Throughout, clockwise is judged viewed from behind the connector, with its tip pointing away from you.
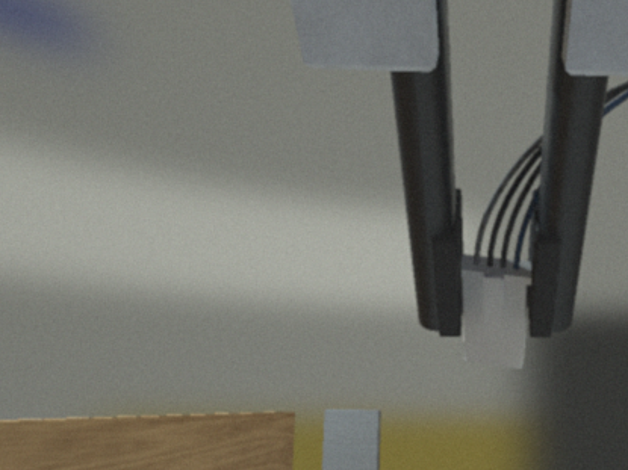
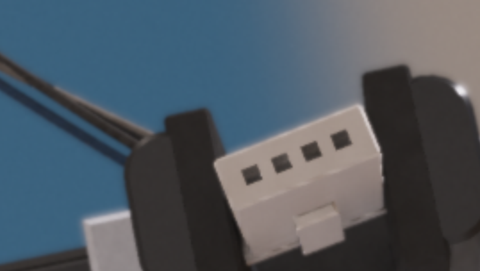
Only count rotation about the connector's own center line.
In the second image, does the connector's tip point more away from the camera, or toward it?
Toward
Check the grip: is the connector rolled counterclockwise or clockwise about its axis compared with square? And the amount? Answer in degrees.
10° clockwise
